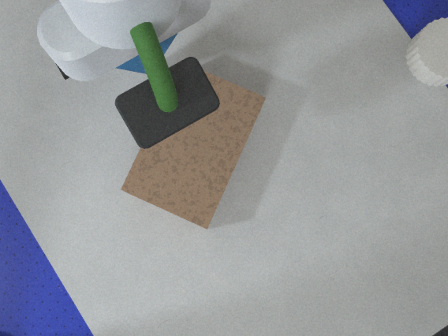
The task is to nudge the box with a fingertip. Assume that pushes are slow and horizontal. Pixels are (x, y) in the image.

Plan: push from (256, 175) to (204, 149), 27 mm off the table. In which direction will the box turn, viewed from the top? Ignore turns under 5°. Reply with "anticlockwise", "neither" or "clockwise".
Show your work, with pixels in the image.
In the image, it goes mostly left.
The center of mass is at (194, 146).
The push's line passes through the center of mass.
Pushing left, through the center of mass, slides it with almost no turn.
Answer: neither
